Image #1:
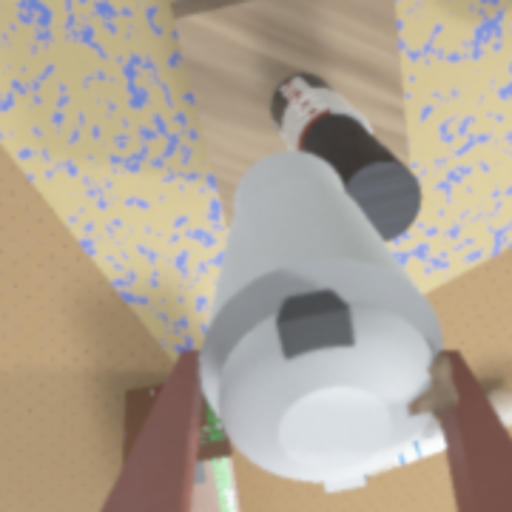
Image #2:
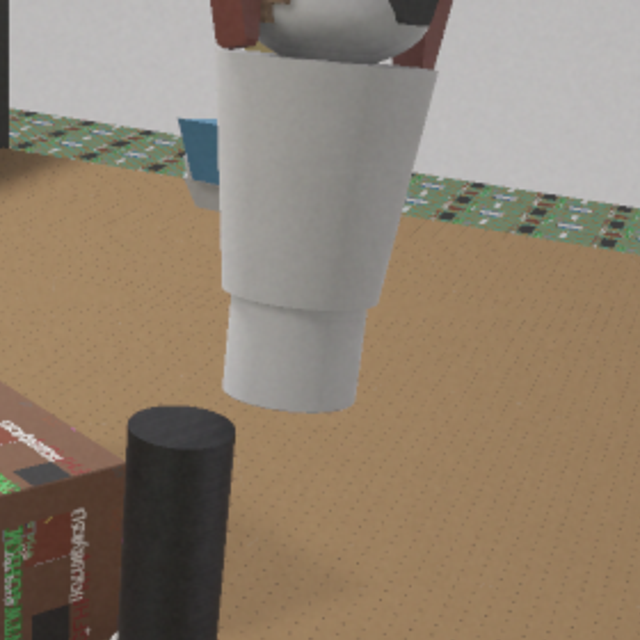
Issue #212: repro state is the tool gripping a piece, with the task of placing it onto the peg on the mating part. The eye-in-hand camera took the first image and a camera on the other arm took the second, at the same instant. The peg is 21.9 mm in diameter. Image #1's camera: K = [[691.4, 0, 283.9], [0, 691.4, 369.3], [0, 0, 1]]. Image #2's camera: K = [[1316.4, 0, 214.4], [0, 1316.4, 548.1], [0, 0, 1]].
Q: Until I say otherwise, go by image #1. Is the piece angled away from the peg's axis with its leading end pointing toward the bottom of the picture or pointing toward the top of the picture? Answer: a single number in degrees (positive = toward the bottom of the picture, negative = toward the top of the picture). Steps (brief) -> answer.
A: Leading end at (289, 205)
50 mm back along its center line: (312, 317)
If it were straight, that would be at (333, 295)
The difference has a component of 21.2 px toward the bottom of the picture
At about 4.69 px/mm, that's 21.2 / 4.69 = 4.5 mm
Its back end leans asin(4.5 / 50) = 5° that way, so its leading end points toward the top of the picture
=> -5
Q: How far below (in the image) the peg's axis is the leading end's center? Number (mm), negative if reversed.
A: -2.3
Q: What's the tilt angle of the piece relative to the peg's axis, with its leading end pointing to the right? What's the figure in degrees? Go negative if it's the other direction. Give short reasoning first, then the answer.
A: Leading end at (289, 205)
50 mm back along its center line: (312, 317)
If it were straight, that would be at (333, 295)
The difference has a component of 20.4 px to the left
At about 5.18 px/mm, that's 20.4 / 5.18 = 3.9 mm
Its back end leans asin(3.9 / 50) = 4° that way, so its leading end points to the right
=> +4
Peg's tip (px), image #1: (381, 203)
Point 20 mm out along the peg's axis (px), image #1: (404, 232)
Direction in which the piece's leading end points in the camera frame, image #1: [-0.08, -0.62, 0.78]
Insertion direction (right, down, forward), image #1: [-0.16, -0.54, 0.83]
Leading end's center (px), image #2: (288, 394)
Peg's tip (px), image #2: (181, 426)
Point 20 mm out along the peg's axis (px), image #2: (188, 331)
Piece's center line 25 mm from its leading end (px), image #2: (302, 273)
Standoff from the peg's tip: 3.7 mm
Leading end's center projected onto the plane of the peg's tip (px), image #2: (286, 411)
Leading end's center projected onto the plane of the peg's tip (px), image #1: (287, 200)
